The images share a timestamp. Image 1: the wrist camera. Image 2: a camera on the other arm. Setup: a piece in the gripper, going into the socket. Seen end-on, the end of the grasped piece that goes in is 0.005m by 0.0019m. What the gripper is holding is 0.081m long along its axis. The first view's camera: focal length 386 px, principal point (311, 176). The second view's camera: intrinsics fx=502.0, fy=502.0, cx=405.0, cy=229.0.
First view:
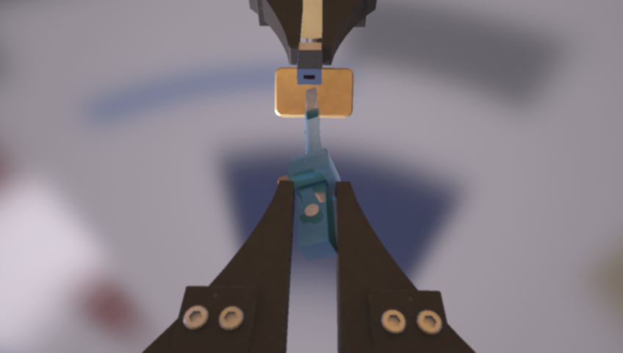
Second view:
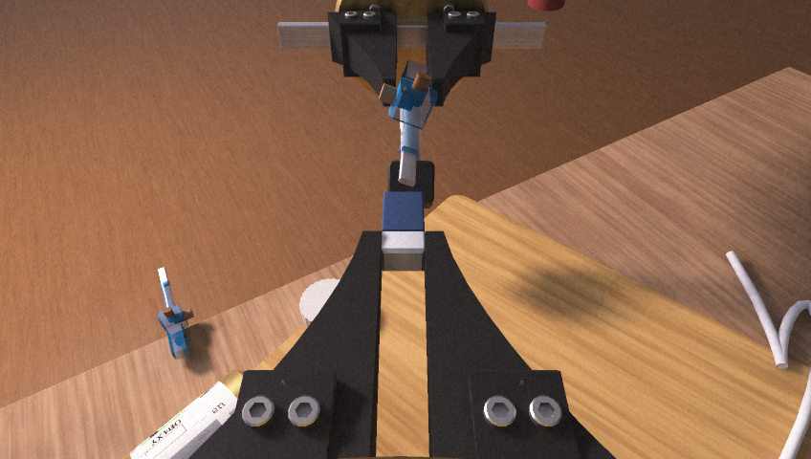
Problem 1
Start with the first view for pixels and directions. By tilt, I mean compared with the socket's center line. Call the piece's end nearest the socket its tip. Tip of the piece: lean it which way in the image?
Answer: Right
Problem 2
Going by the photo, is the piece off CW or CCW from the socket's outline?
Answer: It's off 20.9° CCW.
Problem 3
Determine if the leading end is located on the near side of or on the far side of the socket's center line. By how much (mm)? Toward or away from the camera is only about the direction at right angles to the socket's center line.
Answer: 1.4 mm to the far side
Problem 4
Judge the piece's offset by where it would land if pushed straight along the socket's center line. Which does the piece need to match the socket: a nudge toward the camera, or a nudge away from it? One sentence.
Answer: It needs a nudge toward the camera.
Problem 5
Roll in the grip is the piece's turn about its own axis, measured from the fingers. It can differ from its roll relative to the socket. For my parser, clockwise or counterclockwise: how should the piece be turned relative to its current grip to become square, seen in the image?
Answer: clockwise
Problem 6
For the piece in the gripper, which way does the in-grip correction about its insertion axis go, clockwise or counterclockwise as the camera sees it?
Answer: clockwise
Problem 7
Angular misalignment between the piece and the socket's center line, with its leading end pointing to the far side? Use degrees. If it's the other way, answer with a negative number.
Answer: 0.9
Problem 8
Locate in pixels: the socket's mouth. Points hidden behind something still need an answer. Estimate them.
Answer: (309, 77)
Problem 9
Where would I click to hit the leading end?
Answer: (311, 90)
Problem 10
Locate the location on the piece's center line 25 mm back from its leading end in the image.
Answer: (312, 127)
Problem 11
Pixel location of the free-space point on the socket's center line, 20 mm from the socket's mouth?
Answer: (308, 104)
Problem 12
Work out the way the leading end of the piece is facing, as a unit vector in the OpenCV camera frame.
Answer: [-0.02, -0.73, 0.68]
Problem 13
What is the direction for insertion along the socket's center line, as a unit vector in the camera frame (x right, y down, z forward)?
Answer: [0.02, -0.74, 0.67]
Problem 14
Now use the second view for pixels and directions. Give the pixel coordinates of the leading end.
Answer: (406, 182)
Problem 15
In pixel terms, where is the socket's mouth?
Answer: (403, 202)
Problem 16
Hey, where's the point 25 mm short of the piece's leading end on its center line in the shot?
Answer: (410, 139)
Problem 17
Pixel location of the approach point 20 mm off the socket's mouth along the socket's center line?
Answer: (403, 163)
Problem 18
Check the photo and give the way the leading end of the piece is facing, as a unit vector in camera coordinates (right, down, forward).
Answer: [-0.05, 0.64, -0.76]
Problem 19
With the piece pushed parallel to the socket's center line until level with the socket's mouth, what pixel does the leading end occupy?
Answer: (406, 198)
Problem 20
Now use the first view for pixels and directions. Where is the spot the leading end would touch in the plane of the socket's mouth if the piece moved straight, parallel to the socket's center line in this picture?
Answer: (311, 79)
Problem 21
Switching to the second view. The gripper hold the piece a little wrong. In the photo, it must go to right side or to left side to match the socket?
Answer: Left side
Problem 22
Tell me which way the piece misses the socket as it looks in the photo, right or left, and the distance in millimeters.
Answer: Right, 1.0 millimeters
